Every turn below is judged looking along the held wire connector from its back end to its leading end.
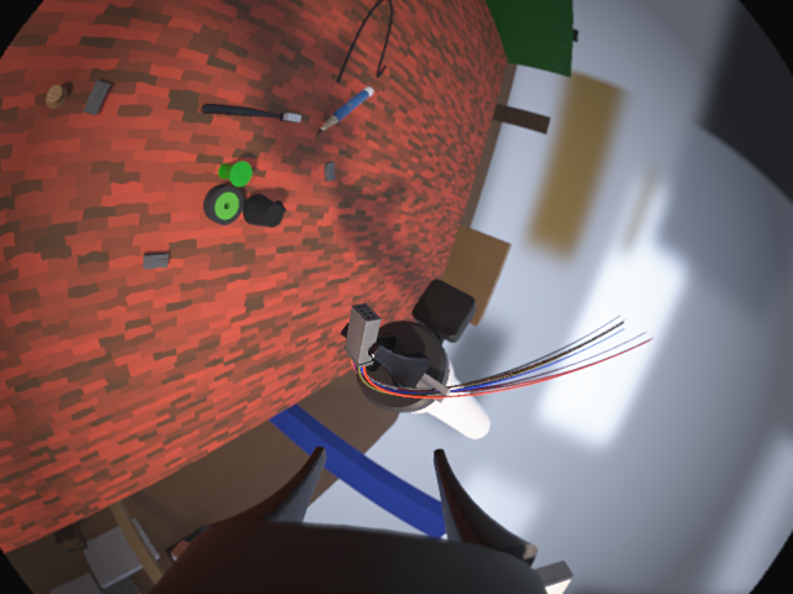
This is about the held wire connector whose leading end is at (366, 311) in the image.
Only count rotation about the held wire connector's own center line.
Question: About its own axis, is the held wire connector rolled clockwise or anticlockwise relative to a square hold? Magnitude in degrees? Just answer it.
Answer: Anticlockwise, 16 deg
